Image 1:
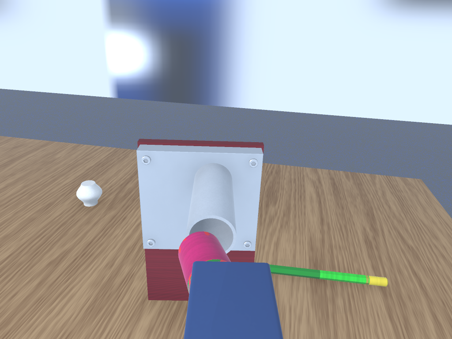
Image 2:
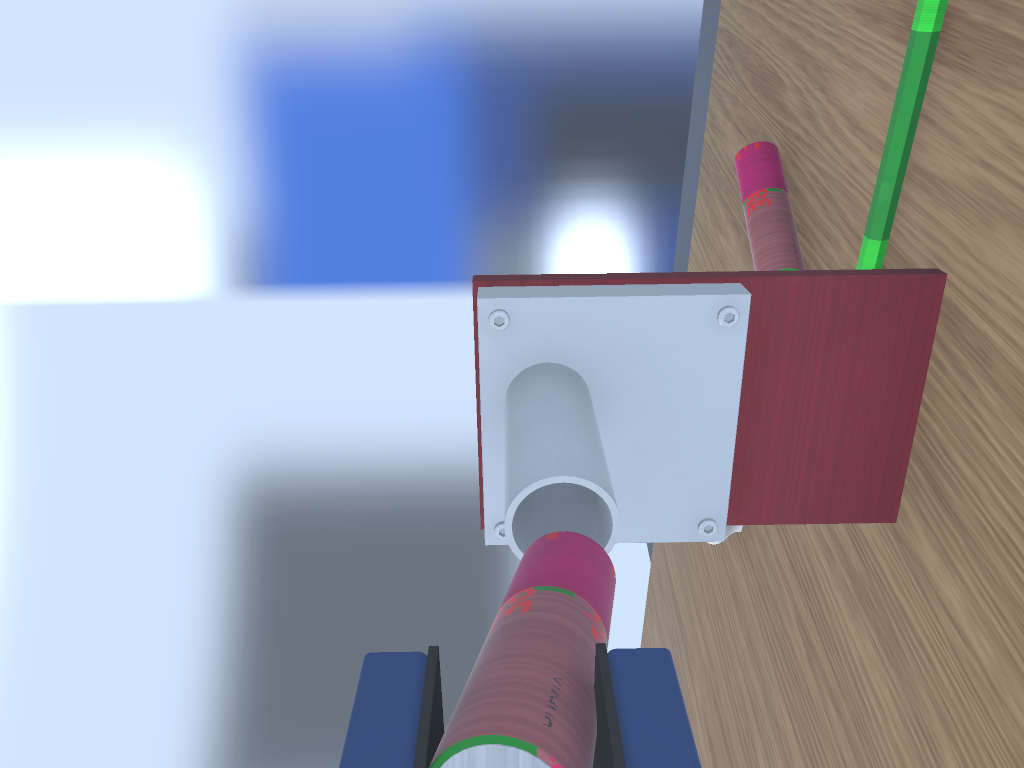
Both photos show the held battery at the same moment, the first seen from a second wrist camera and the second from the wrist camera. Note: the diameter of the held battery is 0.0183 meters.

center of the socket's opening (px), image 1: (211, 237)
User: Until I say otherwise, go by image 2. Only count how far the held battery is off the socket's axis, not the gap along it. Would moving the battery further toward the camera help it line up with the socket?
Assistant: Yes
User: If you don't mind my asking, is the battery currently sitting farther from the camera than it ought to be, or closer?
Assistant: farther
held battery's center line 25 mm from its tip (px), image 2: (549, 640)
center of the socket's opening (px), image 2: (562, 526)
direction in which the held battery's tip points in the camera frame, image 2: [0.18, -0.16, 0.97]
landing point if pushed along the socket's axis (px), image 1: (200, 237)
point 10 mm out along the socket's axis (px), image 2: (565, 556)
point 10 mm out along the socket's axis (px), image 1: (210, 251)
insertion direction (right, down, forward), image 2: [-0.01, -0.39, 0.92]
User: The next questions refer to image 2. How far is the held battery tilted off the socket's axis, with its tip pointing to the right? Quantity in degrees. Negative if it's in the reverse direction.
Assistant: 9
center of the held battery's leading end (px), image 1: (199, 251)
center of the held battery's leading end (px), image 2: (567, 577)
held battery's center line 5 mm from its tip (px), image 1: (202, 256)
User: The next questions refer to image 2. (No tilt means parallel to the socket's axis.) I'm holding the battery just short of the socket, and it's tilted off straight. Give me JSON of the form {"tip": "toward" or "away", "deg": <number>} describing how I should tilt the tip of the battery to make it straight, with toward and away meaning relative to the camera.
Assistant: {"tip": "toward", "deg": 15}
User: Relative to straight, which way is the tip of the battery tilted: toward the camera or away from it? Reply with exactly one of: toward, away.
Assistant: away
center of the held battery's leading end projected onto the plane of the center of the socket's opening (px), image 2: (563, 546)
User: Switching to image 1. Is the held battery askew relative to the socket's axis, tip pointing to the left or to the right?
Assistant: left
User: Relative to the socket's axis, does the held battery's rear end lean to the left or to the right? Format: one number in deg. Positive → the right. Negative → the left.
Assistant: 13
